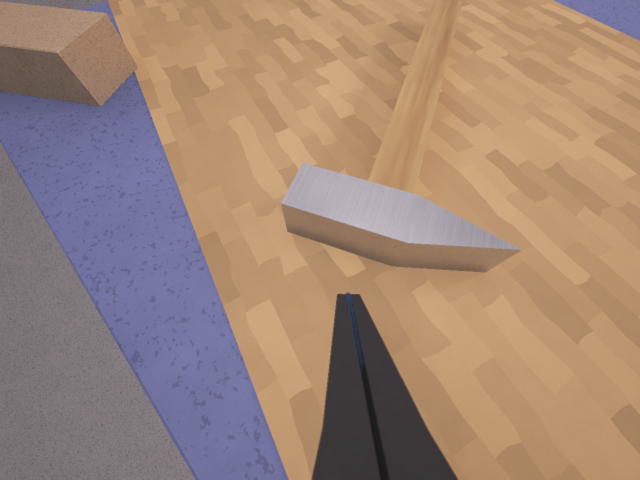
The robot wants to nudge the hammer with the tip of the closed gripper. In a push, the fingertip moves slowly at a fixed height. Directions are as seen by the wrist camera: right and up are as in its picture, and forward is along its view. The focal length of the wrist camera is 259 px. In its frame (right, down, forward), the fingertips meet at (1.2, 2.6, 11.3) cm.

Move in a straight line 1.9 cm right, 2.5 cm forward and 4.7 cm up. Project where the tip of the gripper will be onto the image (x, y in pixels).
(379, 199)

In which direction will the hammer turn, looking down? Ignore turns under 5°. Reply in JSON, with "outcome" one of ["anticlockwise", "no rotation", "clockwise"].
{"outcome": "no rotation"}
